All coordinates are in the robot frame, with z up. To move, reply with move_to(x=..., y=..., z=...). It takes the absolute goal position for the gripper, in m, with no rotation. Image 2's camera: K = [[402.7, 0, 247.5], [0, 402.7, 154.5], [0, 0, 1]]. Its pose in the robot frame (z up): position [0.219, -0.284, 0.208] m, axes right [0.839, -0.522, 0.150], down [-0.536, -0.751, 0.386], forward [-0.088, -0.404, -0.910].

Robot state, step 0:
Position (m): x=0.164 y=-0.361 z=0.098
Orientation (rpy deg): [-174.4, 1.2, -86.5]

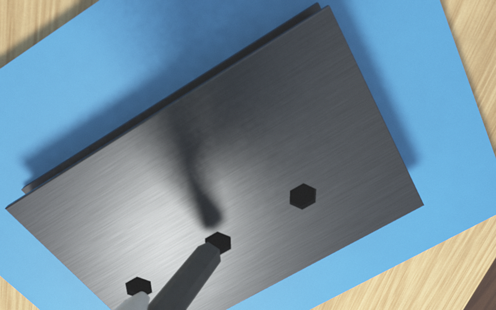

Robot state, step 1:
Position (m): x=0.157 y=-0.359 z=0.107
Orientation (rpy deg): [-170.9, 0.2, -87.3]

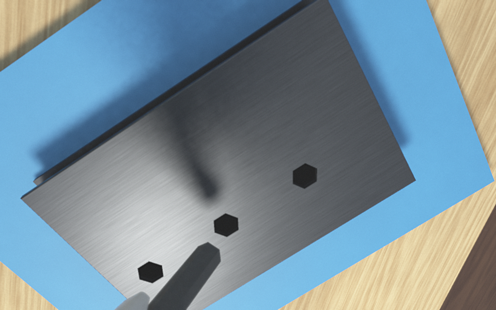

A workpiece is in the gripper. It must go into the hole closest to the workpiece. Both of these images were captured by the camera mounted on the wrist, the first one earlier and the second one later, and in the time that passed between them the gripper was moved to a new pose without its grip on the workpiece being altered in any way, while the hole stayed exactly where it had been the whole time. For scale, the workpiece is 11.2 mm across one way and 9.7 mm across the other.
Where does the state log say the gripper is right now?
x=0.157 y=-0.359 z=0.107

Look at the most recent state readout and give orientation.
[-170.9, 0.2, -87.3]

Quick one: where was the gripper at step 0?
x=0.164 y=-0.361 z=0.098

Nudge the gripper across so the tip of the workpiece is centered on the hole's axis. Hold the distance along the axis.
move_to(x=0.164, y=-0.365, z=0.107)
